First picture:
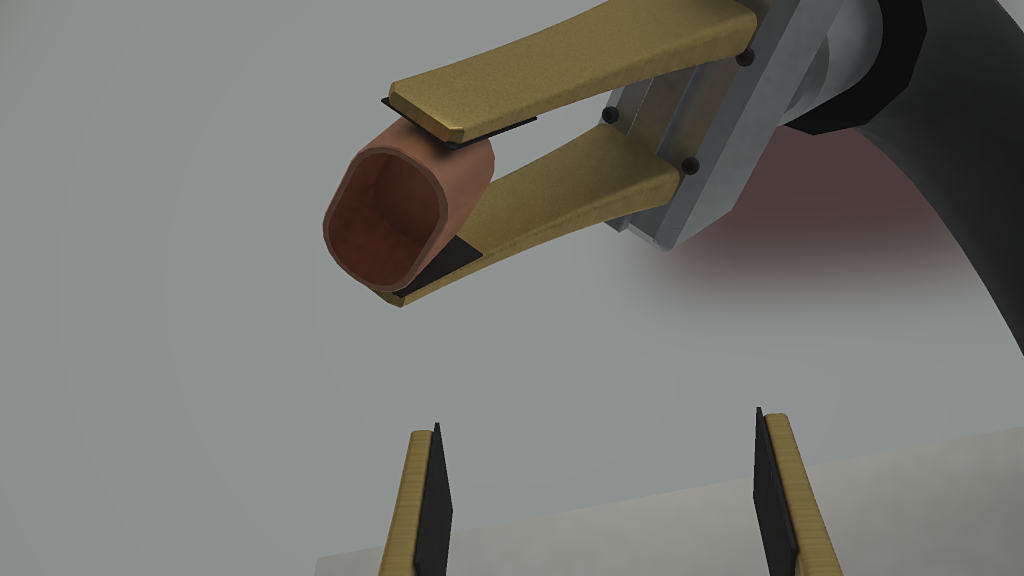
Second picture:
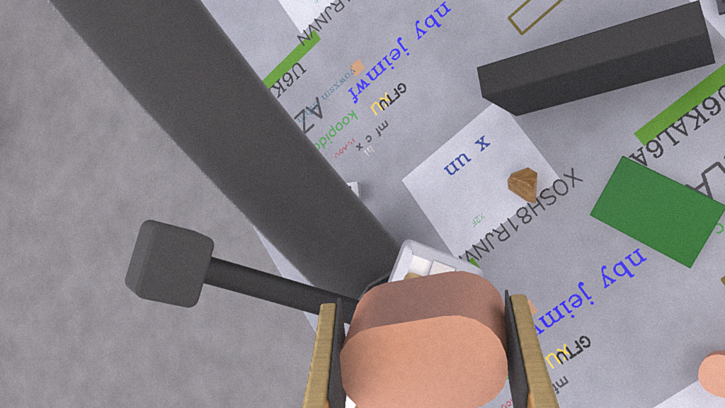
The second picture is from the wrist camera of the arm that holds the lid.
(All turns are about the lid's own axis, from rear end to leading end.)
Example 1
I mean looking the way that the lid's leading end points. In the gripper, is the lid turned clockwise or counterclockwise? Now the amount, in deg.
Counterclockwise, 11°
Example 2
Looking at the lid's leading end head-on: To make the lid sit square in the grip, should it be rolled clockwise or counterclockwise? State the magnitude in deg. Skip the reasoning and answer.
Counterclockwise, 11°
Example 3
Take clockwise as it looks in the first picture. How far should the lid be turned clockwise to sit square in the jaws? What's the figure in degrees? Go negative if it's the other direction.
-11
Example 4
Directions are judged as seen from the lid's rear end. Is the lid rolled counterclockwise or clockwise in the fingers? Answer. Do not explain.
Counterclockwise
